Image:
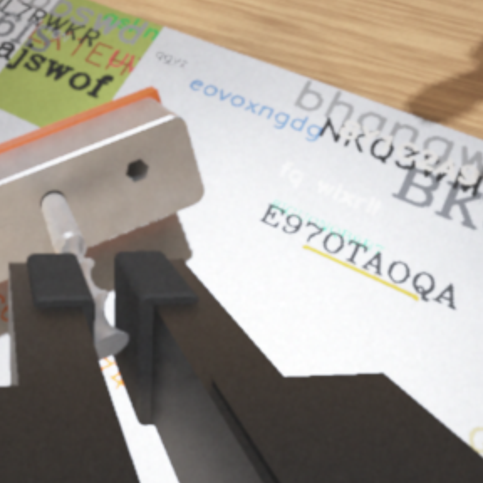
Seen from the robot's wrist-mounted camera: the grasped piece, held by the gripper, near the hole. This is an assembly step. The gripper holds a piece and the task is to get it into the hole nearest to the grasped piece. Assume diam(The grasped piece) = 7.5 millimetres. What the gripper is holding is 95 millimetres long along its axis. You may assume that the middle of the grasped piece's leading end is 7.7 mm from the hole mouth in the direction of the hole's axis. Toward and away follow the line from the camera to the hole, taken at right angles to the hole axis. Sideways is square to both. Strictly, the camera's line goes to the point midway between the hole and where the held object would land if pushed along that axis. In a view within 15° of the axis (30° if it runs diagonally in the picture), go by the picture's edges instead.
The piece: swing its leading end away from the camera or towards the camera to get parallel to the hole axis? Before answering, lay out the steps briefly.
Leading end at (54, 205)
50 mm back along its center line: (74, 258)
If it were straight, that would be at (94, 283)
The difference has a component of 29.8 px towards the camera
At about 3.96 px/mm, that's 29.8 / 3.96 = 7.5 mm
Its back end leans asin(7.5 / 50) = 9° that way, so its leading end points away from the camera
Answer: towards
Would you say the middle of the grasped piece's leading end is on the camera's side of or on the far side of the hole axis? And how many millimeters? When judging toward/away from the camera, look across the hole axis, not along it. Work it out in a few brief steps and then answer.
Leading end at (54, 205), hole at (53, 203)
Gap along the axis ≈ 7.7 mm
Pushed straight in, it lands at (49, 196)
Its miss has a component of 7.9 px towards the camera
Scale that way ≈ 3.03 px/mm
Offset = 7.9 / 3.03 = 2.6 mm
Answer: 2.6 mm to the camera's side
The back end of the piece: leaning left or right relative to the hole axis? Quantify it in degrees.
2 deg left
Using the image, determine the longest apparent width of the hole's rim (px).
27
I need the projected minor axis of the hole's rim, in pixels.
25
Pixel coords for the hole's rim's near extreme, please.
(47, 191)
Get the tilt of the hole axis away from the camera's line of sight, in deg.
23
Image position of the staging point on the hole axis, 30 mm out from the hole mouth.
(74, 242)
